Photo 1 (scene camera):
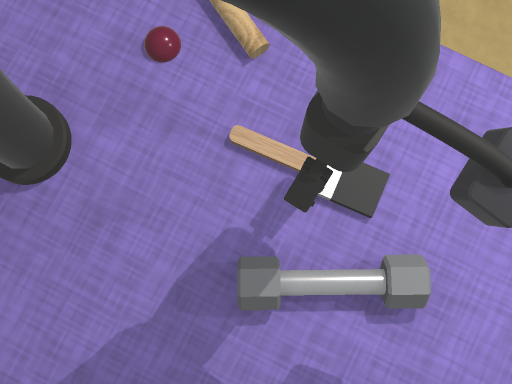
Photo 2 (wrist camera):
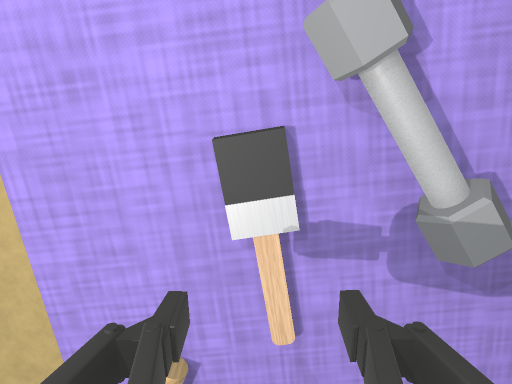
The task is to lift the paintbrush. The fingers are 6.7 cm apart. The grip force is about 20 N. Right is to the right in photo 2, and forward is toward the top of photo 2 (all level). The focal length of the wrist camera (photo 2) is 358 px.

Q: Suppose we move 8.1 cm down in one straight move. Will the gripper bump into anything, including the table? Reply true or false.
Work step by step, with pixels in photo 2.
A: Path of the gripper's tip: (263, 306) to (262, 233)
Height above the table: 10.4 cm to 2.3 cm
Nothing is in the way.
Answer: false

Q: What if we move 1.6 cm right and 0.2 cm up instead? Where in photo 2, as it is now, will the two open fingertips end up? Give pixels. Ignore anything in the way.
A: (223, 310) and (375, 310)

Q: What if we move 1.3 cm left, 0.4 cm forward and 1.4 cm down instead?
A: (167, 283) and (306, 282)

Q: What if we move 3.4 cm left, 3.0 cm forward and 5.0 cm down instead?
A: (143, 206) and (262, 204)

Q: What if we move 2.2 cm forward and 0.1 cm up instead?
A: (185, 263) and (342, 262)

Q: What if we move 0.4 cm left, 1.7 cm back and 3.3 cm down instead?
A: (194, 296) and (316, 296)

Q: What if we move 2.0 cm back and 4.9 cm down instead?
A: (206, 286) and (319, 285)

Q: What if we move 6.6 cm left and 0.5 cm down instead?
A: (49, 299) and (193, 298)
